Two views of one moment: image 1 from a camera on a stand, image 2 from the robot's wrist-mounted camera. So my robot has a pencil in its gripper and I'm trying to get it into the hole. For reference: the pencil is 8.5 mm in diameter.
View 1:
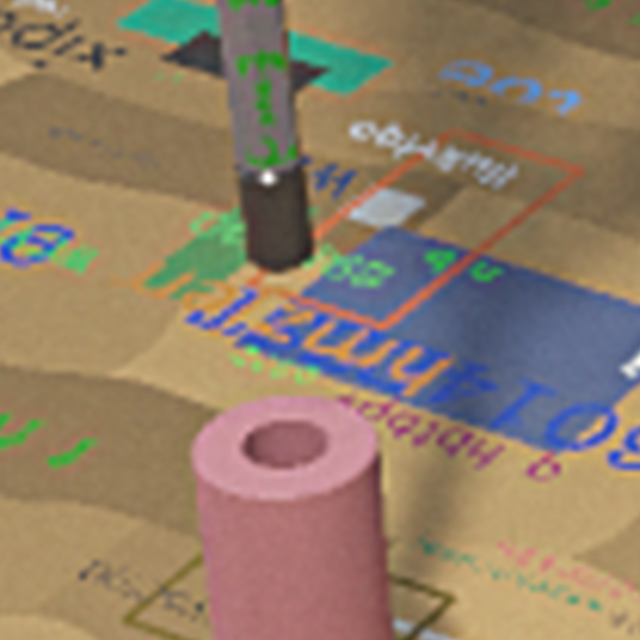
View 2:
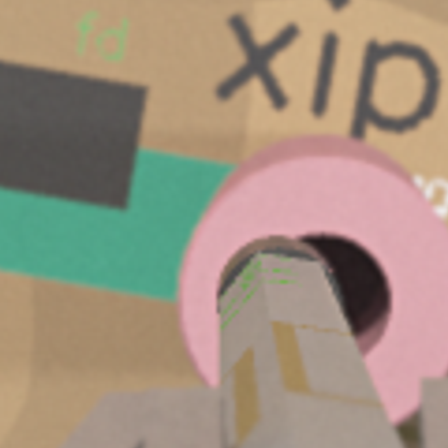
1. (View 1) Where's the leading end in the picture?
(281, 260)
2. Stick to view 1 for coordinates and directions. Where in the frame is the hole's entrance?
(286, 444)
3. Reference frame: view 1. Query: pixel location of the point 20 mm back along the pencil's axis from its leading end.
(264, 121)
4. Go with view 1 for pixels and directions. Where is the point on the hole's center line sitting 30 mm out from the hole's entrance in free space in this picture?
(268, 248)
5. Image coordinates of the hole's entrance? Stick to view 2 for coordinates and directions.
(322, 301)
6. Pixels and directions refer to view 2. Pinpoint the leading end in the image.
(276, 293)
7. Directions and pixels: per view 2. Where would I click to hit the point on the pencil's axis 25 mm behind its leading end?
(283, 324)
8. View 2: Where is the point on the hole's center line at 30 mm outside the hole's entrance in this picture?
(324, 335)
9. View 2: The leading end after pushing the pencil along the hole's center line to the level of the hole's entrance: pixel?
(279, 263)
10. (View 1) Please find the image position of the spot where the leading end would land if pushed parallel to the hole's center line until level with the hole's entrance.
(299, 462)
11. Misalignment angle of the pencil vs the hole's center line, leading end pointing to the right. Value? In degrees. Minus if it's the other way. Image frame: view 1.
1
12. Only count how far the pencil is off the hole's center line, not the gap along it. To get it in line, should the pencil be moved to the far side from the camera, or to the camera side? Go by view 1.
To the far side from the camera, 4.5 mm.
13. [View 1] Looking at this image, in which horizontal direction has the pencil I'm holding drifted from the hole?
To the right.
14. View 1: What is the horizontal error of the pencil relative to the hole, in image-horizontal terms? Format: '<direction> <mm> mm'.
right 1.5 mm
